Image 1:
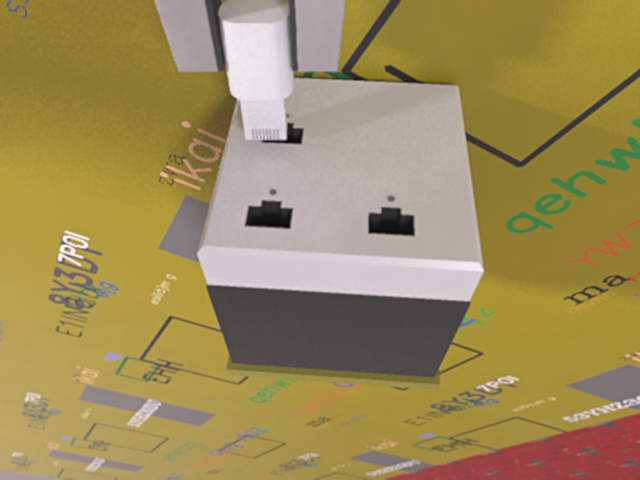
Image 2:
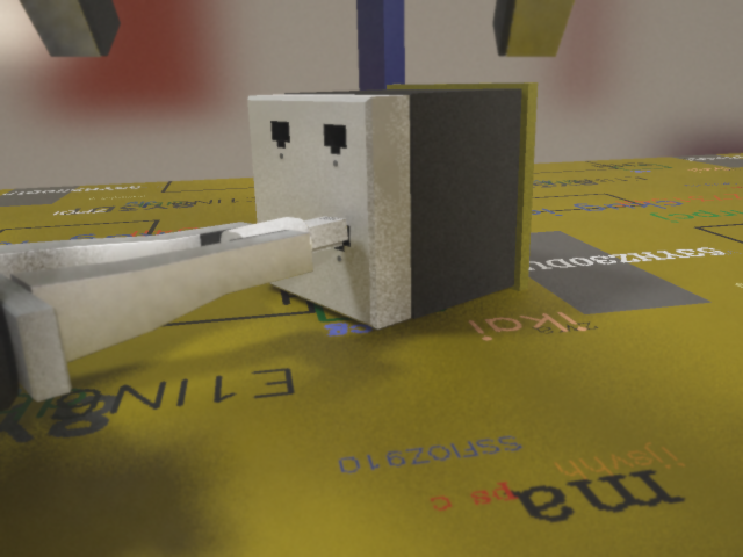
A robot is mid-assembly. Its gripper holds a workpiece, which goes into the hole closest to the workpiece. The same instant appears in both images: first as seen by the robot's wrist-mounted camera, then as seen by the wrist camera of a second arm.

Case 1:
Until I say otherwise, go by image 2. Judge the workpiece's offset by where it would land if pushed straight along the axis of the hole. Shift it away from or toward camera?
Away
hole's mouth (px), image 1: (282, 135)
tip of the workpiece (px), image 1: (266, 132)
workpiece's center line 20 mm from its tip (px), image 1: (260, 71)
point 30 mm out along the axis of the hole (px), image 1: (276, 45)
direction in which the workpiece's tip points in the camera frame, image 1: [0.00, 0.62, 0.79]
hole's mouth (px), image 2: (338, 233)
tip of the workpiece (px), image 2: (336, 227)
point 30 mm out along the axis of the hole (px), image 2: (258, 249)
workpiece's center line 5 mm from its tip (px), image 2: (323, 230)
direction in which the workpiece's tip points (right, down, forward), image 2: [0.76, -0.24, 0.61]
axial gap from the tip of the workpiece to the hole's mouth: 3.8 mm
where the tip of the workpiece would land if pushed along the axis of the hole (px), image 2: (346, 225)
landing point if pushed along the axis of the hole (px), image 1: (267, 142)

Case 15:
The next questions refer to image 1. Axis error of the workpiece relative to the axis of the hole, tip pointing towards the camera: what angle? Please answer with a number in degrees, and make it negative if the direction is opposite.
2

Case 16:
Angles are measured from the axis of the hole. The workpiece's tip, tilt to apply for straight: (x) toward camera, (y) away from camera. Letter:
y
